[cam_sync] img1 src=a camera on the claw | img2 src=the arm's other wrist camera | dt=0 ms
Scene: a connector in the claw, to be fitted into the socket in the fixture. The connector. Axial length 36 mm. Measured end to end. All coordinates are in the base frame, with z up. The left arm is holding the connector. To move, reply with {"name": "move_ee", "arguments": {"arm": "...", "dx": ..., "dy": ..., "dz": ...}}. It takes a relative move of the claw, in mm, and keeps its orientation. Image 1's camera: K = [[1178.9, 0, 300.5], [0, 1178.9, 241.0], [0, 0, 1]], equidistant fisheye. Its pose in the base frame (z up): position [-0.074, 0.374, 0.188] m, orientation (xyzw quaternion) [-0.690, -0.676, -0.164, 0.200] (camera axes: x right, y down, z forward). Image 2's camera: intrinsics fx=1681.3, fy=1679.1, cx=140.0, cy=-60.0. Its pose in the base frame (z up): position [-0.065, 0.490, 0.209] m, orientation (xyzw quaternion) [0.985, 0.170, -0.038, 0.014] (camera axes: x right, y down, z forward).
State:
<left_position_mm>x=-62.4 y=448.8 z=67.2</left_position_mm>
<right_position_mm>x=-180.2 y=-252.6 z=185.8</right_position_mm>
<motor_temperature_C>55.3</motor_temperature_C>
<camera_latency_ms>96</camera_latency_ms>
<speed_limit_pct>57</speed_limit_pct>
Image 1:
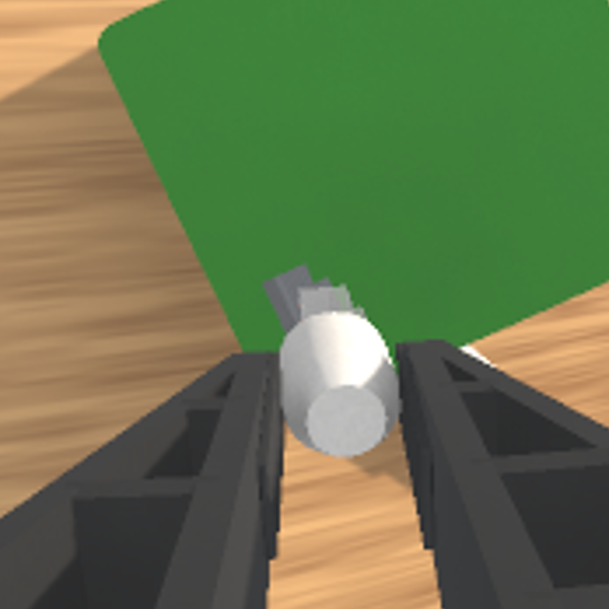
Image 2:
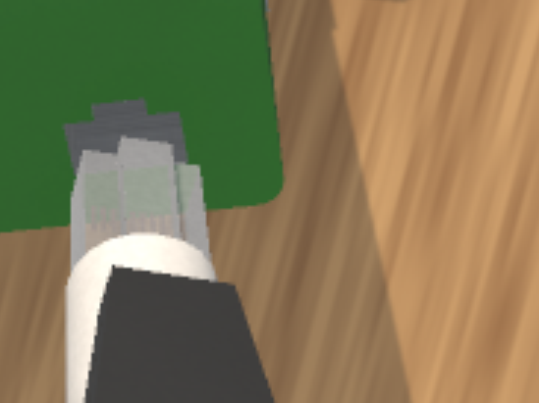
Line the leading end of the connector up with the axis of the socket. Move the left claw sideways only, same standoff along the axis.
{"name": "move_ee", "arguments": {"arm": "left", "dx": 0.0, "dy": -3.1, "dz": -1.8}}
